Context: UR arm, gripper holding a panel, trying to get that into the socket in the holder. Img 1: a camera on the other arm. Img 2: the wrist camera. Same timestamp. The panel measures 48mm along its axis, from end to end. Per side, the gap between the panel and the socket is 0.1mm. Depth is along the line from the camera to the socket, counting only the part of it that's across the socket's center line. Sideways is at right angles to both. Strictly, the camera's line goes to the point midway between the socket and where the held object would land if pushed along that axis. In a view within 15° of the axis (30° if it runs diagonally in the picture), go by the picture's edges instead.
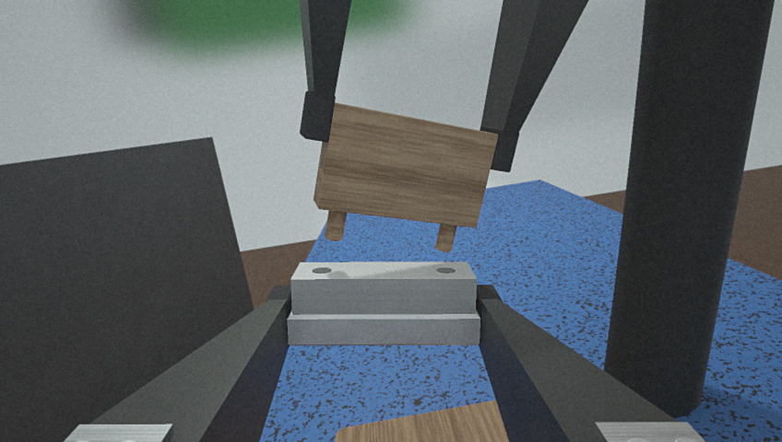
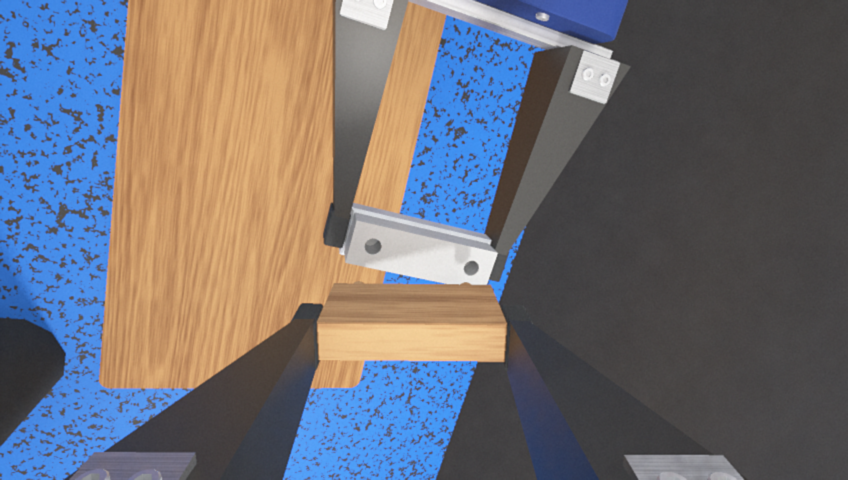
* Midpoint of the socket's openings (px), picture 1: (383, 270)
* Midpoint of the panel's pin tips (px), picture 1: (390, 244)
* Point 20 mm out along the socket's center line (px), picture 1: (383, 215)
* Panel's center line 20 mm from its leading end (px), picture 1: (400, 193)
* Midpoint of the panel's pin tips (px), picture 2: (412, 288)
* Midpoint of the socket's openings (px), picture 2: (423, 257)
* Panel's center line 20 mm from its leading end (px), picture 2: (412, 308)
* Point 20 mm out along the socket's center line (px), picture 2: (433, 276)
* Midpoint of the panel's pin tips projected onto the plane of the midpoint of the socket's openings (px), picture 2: (410, 282)
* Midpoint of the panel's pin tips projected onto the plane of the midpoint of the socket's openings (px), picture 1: (390, 259)

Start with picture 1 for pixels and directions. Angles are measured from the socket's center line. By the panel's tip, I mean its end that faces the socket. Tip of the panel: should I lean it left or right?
Right.

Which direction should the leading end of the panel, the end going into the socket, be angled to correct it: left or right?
right

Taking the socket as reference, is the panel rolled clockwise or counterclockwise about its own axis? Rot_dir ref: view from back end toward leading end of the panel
Counterclockwise

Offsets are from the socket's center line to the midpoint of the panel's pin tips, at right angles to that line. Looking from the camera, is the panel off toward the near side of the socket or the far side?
Far side
